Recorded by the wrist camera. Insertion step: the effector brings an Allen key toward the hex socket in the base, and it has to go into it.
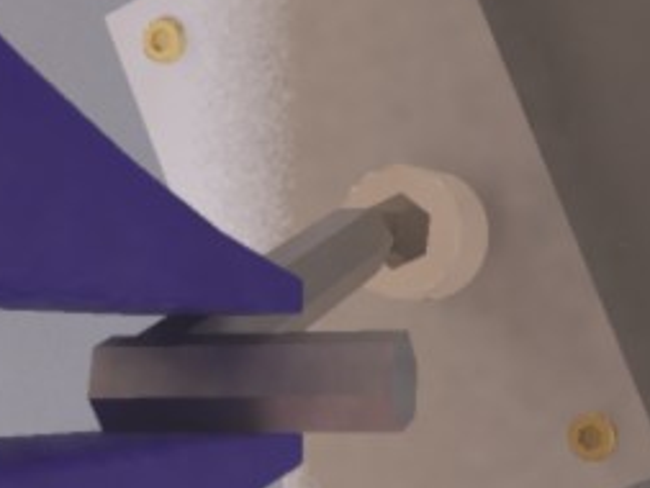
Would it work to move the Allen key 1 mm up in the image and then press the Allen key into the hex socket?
No. Tilt the Allen key's back end 13 deg up in the image and 8 deg away from the camera, pivoting on its tip. Twist it 23 deg counterclockwise, as seen from its back end. Then make that move, and push it straight in.
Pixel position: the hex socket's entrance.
(396, 231)
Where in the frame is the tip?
(359, 239)
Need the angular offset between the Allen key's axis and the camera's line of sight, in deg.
20 deg
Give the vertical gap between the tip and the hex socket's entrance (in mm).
8 mm
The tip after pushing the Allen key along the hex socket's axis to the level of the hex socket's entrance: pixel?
(392, 243)
